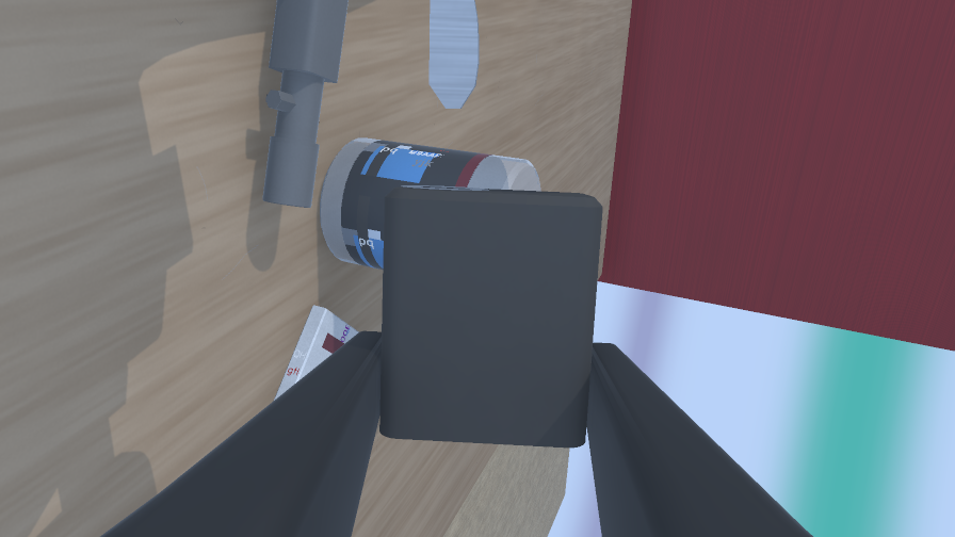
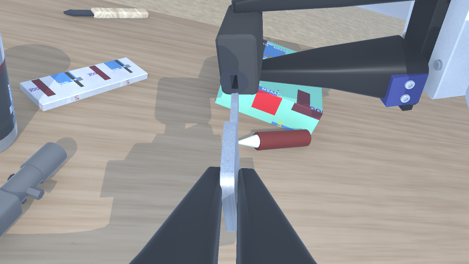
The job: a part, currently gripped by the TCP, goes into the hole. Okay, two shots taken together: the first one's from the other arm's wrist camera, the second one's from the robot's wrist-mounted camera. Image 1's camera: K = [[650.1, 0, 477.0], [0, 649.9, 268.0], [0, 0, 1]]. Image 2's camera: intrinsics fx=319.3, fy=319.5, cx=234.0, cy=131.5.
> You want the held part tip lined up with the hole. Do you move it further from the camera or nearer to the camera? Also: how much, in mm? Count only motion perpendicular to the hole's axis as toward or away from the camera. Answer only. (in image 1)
2.1 mm further

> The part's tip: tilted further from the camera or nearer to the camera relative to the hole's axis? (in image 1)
further

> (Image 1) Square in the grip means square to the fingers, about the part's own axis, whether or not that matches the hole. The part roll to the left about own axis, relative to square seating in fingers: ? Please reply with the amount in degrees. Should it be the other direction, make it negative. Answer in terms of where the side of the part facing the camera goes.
-6

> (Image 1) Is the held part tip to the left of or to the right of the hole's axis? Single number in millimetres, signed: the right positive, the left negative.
0.8

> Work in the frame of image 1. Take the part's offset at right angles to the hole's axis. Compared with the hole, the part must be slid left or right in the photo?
Left
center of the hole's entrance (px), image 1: (445, 188)
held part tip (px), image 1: (453, 108)
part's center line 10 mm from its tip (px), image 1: (455, 28)
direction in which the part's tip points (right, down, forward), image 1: [-0.03, 0.96, 0.26]
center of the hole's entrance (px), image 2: (234, 82)
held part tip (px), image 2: (235, 95)
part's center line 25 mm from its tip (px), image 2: (233, 138)
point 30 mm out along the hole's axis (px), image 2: (222, 128)
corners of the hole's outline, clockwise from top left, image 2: (229, 75), (237, 75), (238, 88), (231, 88)
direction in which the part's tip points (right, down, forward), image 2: [0.03, -0.67, 0.74]
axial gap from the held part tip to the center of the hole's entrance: 10.7 mm
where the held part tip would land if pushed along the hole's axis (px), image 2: (238, 80)
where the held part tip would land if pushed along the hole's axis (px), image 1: (450, 189)
